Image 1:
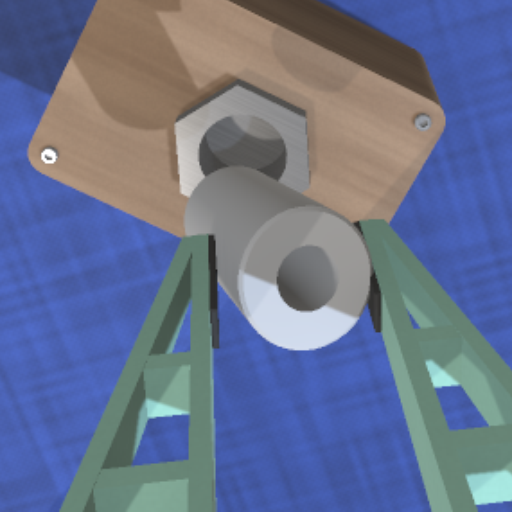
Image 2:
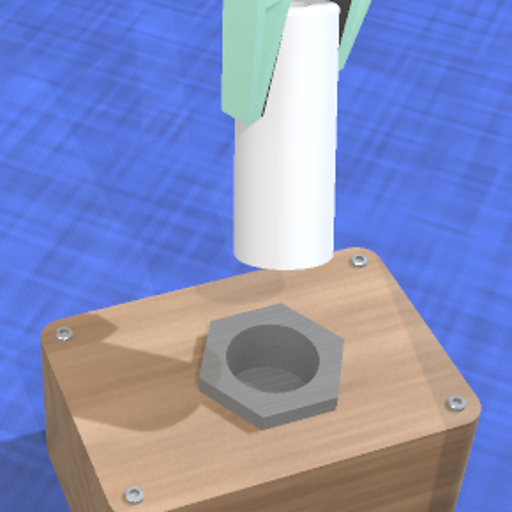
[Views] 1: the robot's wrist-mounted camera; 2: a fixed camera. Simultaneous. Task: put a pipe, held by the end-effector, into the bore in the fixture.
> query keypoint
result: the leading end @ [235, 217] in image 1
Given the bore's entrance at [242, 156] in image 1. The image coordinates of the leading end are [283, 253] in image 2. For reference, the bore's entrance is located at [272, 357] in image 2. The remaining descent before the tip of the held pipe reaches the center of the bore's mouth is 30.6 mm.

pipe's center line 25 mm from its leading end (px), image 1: [264, 242]
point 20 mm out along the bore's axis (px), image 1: [235, 196]
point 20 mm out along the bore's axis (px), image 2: [279, 293]
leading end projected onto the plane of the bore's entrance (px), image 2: [272, 354]
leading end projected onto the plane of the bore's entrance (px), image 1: [246, 153]
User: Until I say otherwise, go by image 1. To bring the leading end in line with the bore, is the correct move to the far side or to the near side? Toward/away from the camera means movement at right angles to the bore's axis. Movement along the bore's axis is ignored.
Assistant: far side
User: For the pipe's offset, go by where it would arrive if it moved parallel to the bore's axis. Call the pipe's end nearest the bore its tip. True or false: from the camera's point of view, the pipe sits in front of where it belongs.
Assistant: True
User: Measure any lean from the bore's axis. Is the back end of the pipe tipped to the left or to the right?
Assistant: right
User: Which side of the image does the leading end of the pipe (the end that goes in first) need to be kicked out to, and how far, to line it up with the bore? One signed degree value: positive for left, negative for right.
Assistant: -13°
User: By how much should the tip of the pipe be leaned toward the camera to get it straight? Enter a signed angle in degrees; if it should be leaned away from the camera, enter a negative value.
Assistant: 21°
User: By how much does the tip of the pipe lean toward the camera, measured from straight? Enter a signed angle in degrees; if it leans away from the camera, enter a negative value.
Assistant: -21°
